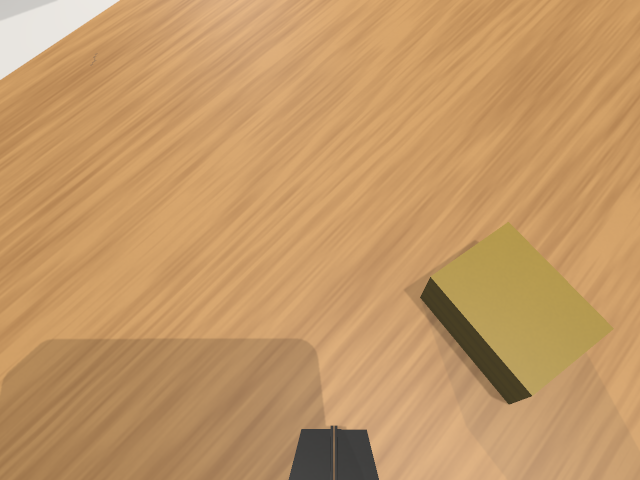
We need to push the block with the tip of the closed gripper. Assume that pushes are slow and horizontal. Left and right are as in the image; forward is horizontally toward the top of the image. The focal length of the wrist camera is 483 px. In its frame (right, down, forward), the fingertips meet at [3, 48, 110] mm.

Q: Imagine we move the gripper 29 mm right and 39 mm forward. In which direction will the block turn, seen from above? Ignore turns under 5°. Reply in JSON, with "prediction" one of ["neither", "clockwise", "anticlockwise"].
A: {"prediction": "clockwise"}

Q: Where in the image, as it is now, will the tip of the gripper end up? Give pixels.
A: [444, 288]
